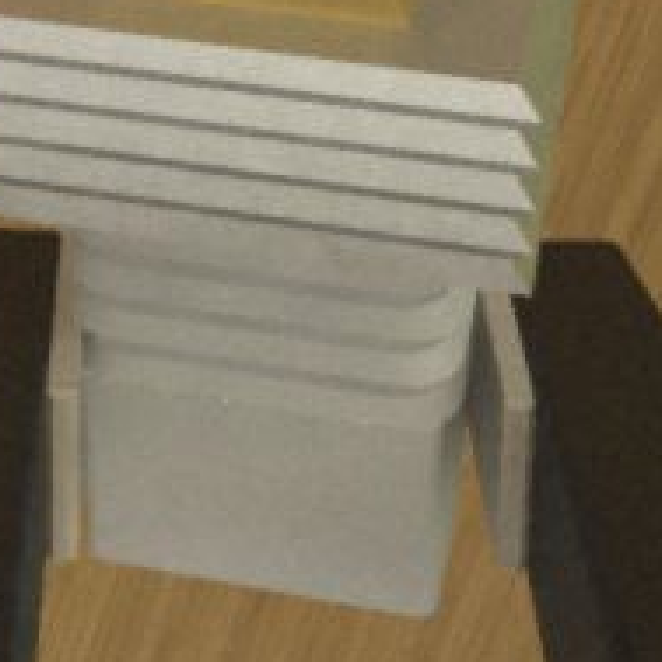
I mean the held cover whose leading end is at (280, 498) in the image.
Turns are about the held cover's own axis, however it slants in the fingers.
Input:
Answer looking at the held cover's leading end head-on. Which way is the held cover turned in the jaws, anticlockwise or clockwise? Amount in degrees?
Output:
anticlockwise, 13 deg
